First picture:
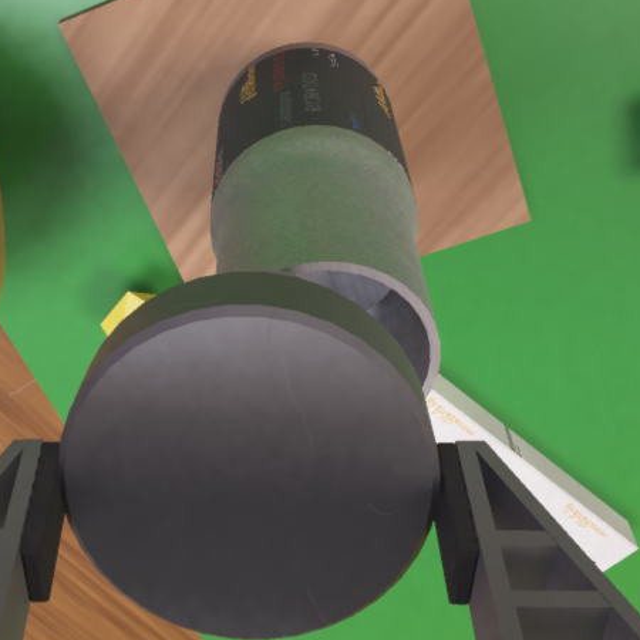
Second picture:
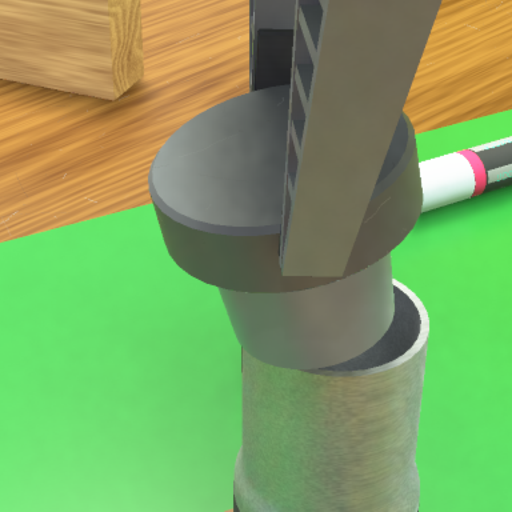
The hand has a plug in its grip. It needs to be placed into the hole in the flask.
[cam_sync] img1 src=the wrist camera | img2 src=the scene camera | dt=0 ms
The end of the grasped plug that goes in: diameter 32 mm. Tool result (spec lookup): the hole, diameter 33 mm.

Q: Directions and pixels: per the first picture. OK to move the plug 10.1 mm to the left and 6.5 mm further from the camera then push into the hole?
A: Not yet. That move goes the wrong way. Swing the plug's tail end 12° further from the camera, pivoting on its leading end. Shift the plug 10.1 mm to the right and 6.5 mm further from the camera. Then slide it straight in.
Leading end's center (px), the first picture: (257, 363)
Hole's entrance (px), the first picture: (324, 361)
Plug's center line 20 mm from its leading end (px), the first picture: (252, 424)
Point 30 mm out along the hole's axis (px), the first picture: (335, 490)
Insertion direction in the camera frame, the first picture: [0.04, -0.55, 0.83]
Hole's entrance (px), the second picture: (334, 316)
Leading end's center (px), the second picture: (312, 312)
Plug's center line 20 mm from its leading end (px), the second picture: (293, 226)
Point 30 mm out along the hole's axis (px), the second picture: (341, 184)
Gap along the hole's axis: 9.0 mm
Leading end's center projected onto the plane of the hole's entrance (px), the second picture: (311, 351)
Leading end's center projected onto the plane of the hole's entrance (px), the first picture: (258, 329)

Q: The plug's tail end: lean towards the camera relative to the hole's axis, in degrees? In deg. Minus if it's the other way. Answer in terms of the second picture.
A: 4

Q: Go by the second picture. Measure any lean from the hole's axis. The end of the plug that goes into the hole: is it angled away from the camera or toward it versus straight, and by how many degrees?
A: Away from the camera, 4°

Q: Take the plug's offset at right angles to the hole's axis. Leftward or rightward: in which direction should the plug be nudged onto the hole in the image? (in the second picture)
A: Rightward

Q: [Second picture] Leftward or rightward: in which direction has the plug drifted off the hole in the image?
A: Leftward
